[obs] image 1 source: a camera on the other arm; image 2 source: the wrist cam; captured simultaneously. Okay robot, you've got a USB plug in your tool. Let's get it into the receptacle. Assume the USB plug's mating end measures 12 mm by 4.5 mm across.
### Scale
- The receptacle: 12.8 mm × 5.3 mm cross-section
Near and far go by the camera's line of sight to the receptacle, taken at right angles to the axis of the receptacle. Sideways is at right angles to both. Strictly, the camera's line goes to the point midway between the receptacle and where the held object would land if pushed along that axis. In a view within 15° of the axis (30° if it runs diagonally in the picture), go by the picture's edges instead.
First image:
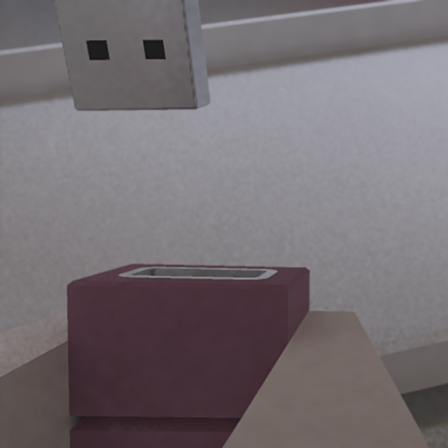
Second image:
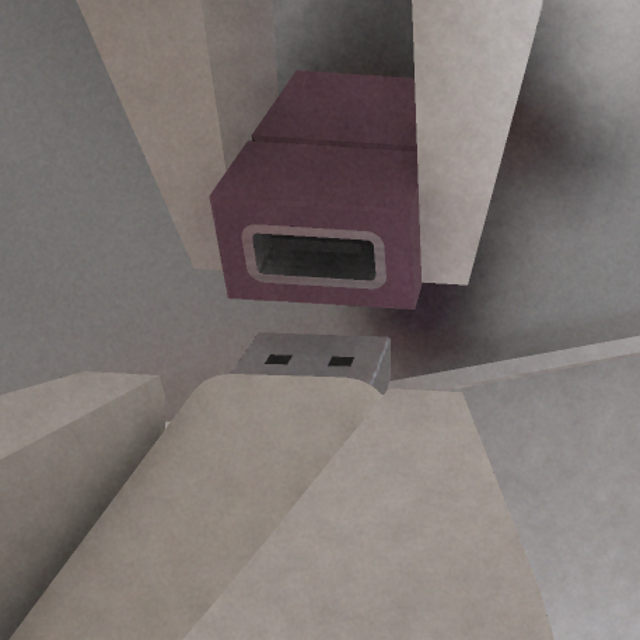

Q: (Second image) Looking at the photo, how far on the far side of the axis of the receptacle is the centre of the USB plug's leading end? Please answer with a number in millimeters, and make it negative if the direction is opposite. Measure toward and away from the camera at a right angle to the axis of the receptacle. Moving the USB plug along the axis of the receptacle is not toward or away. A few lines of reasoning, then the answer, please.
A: The second image: tip at (325, 355), receptacle at (315, 257)
The first image: tip at (145, 107), receptacle at (201, 273)
Let g be the gap along the axis, d the offset away from the second image's camera, and s the offset to the right in the second image
s ≈ 4.6 mm
In the second image it looks 8.0 mm out along the axis: 0.61 g + 0.79 d - 0.03 s = 8.0
In the first image it looks 16.9 mm out along the axis: 0.99 g + 0.11 d + 0.09 s = 16.9
Solving: g = 17.0 mm, d = -2.8 mm
Final answer: -2.8
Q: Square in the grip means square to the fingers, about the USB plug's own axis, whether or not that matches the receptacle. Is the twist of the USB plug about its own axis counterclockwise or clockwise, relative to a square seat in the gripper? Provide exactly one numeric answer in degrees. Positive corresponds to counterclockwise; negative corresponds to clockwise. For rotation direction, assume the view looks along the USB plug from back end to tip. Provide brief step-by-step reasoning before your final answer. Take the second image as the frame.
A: Across its tip, its midline runs from (258, 353) to (391, 357)
Square in the fingers, that would run from (258, 353) to (391, 358)
So it's rolled about 0°
Final answer: 0
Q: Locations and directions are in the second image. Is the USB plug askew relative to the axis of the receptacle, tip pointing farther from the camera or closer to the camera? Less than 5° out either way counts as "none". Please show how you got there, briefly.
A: If it were straight, the USB plug would be seen about 42° from end-on
It's seen about 28° from end-on
Its back end leans 42 - 28 = 14° closer to the camera, so its tip points farther from the camera
Final answer: farther
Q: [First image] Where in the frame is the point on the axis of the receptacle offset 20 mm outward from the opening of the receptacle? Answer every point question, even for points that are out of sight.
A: (201, 80)
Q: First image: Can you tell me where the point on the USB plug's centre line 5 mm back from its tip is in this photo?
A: (137, 56)
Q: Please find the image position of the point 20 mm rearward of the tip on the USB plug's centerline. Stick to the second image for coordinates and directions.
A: (265, 474)
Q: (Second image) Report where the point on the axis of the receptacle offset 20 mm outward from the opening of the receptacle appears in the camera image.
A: (257, 380)
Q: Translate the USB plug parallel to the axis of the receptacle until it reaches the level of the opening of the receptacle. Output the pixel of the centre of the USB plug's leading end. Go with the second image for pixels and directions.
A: (364, 254)
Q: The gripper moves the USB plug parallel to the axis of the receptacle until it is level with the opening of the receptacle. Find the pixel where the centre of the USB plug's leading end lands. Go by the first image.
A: (146, 273)
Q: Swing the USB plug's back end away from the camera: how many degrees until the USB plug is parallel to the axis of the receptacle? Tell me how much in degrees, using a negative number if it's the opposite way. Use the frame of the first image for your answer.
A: 13
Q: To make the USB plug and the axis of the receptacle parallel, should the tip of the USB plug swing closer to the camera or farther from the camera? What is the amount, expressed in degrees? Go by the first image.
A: 13° closer
